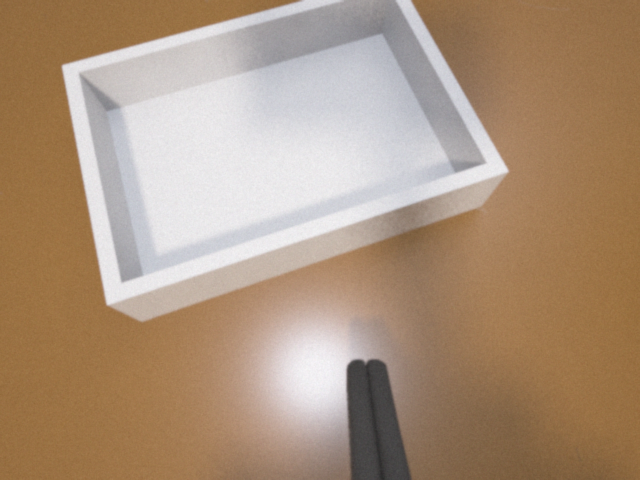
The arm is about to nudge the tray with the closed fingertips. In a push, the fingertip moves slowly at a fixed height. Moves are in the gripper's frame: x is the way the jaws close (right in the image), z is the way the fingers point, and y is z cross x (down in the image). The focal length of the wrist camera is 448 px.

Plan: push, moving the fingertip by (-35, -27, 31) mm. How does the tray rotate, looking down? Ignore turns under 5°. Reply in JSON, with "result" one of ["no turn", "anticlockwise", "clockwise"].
{"result": "clockwise"}

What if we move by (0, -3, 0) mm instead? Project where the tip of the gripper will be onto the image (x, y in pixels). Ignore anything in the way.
(365, 359)
